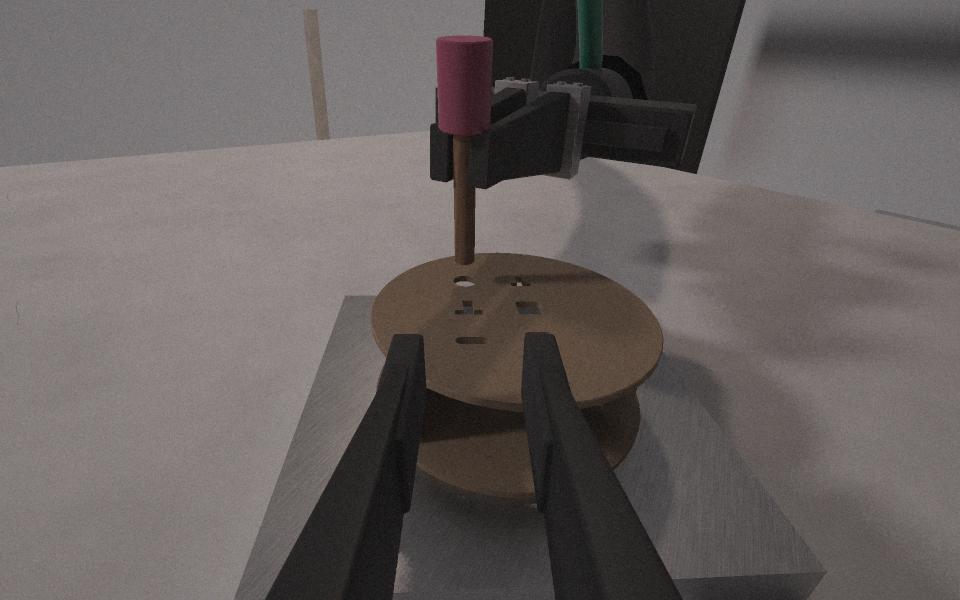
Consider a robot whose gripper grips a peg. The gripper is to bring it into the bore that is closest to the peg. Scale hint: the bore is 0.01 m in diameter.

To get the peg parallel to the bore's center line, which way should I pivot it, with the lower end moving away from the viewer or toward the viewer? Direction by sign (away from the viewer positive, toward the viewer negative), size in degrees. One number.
-7

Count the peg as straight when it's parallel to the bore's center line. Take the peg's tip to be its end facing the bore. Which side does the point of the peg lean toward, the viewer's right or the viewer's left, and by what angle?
The viewer's right, 2°

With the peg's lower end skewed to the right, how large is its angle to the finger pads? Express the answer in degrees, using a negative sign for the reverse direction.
-1

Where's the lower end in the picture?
(464, 260)

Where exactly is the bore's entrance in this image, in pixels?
(465, 281)

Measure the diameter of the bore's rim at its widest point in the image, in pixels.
23 px

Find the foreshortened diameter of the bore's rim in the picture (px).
10 px

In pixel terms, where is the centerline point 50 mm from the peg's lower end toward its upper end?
(464, 136)

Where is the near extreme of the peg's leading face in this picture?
(464, 265)

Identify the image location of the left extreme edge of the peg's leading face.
(454, 259)

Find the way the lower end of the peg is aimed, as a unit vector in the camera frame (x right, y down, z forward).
[-0.01, 0.81, 0.59]

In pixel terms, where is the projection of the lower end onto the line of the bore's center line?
(466, 258)

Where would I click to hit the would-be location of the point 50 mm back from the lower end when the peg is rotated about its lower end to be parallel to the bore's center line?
(470, 132)

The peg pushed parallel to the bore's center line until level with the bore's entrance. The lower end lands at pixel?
(463, 282)
